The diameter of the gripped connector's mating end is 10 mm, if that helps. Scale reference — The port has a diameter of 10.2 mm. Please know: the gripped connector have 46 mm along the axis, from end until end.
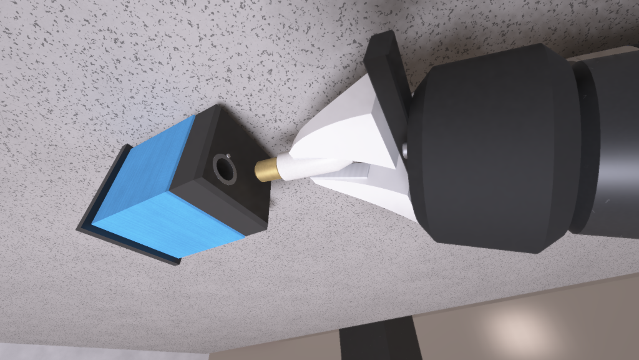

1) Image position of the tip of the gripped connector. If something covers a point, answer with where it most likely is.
[259, 172]
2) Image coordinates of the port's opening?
[225, 169]
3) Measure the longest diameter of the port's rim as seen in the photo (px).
24 px
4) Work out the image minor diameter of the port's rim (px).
15 px
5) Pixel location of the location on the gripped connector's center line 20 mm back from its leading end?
[296, 163]
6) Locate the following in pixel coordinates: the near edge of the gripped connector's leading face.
[255, 173]
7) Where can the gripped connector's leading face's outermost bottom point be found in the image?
[261, 179]
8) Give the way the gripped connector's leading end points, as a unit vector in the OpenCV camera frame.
[-0.91, 0.17, 0.39]
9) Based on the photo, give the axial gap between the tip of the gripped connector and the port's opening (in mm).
7.0 mm
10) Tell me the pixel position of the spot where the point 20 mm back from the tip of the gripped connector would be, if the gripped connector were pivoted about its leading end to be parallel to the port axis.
[295, 157]
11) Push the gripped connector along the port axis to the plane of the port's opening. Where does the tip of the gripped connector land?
[247, 176]
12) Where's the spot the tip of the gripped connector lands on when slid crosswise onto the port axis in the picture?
[238, 163]
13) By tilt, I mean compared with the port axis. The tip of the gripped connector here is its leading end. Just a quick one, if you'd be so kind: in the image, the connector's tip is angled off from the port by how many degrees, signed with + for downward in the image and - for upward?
-7.8°
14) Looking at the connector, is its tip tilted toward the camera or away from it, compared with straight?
away
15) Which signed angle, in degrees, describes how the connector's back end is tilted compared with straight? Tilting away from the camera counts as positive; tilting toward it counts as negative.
-4.5°
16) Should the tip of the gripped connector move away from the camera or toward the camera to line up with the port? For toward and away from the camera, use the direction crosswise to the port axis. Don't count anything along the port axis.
toward
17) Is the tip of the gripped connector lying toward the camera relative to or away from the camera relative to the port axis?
away
